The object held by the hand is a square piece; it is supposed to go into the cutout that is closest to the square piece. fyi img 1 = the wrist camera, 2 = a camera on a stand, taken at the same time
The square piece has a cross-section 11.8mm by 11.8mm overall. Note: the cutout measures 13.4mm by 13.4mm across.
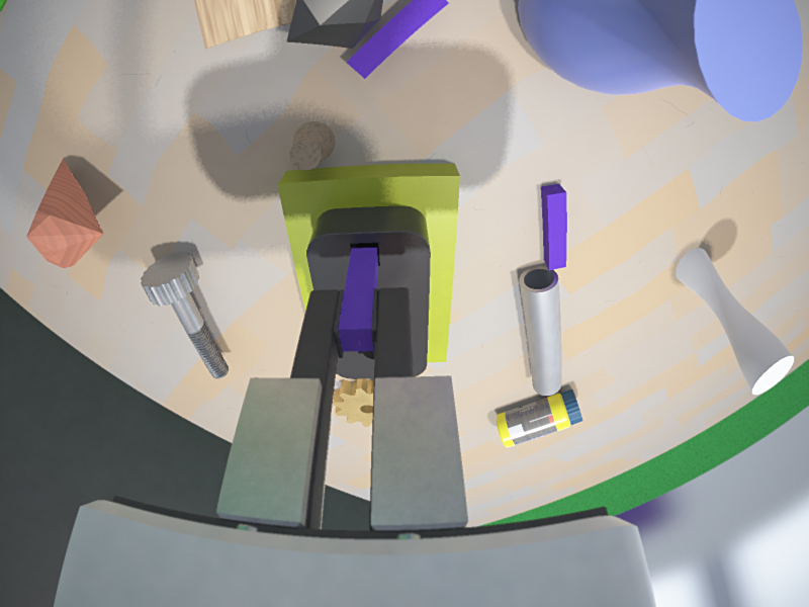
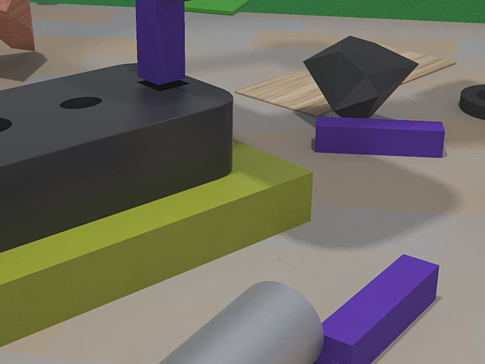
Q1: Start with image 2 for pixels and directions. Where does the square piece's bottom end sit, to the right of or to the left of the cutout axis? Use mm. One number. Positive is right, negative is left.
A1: -0.6

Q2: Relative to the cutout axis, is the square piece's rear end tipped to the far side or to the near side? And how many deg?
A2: 0 deg

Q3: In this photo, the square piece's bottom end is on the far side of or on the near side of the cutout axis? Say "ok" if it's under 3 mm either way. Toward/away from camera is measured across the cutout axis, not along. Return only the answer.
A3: ok
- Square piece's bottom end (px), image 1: [365, 258]
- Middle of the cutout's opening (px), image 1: [365, 254]
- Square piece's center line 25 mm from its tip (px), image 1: [361, 292]
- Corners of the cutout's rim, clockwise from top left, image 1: [349, 243], [378, 242], [380, 265], [352, 266]
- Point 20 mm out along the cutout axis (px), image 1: [362, 280]
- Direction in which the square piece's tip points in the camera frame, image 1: [-0.02, -0.65, 0.76]
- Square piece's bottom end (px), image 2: [161, 77]
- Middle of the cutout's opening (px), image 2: [163, 82]
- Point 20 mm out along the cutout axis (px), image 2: [162, 26]
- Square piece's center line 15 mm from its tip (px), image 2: [160, 35]
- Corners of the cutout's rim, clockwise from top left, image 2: [136, 82], [166, 74], [190, 83], [159, 91]
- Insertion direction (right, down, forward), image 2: [-0.01, 0.92, 0.40]
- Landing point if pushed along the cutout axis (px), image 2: [161, 83]
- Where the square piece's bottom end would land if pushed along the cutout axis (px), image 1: [365, 256]
